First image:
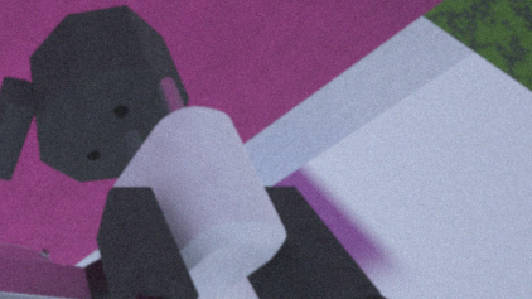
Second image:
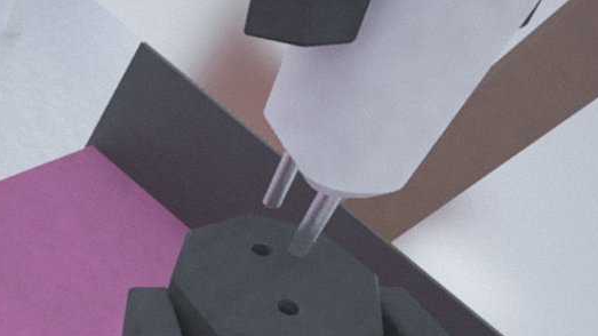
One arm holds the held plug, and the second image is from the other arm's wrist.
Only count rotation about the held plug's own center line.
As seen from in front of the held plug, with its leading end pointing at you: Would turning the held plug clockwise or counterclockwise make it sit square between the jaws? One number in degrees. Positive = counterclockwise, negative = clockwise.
-13.1

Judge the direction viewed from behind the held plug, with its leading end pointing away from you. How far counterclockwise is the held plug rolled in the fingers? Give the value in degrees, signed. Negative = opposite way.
-13.1
